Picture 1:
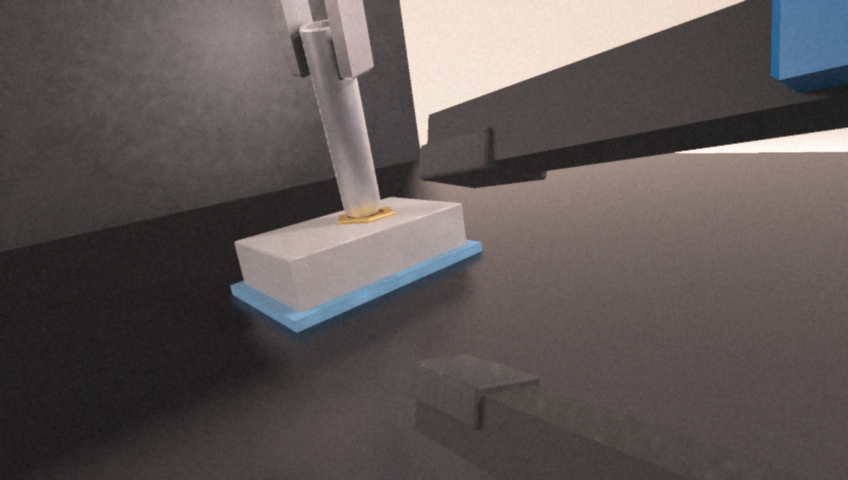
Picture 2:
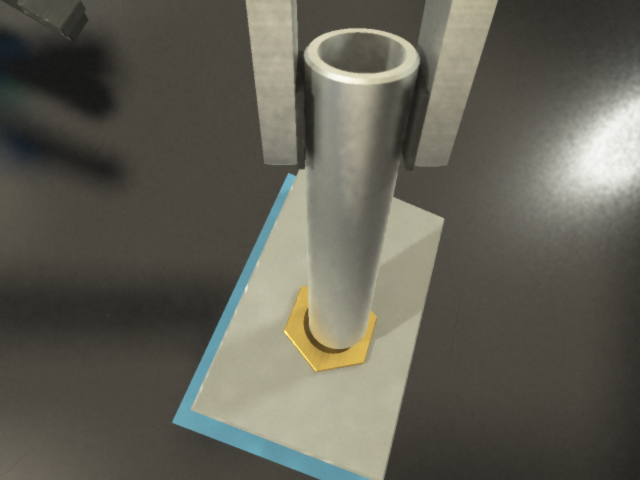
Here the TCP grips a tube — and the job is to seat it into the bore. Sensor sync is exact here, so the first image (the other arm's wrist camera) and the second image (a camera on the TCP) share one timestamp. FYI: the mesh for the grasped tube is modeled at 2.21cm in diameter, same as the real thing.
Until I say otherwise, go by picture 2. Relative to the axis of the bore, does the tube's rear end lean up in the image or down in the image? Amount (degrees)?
up, 17.0 degrees
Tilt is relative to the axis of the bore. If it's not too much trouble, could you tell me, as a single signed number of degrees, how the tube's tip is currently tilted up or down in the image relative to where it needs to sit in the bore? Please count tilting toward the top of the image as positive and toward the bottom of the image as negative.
-17.0°
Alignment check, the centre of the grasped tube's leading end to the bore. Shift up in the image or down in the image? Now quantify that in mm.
0 mm
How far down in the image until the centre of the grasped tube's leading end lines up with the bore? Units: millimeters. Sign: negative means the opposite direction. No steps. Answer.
0
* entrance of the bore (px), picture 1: (365, 213)
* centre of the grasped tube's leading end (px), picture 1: (362, 207)
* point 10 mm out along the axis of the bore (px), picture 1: (362, 197)
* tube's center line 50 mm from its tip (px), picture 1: (345, 128)
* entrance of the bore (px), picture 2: (332, 323)
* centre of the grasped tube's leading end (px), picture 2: (338, 321)
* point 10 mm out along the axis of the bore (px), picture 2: (338, 317)
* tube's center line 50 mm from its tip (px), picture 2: (345, 233)
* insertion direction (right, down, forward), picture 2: [-0.21, 0.40, 0.90]
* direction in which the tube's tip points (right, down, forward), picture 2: [-0.01, 0.65, 0.76]
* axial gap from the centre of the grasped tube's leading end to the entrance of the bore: 4 mm
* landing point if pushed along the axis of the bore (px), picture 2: (335, 324)
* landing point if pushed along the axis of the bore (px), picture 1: (364, 213)
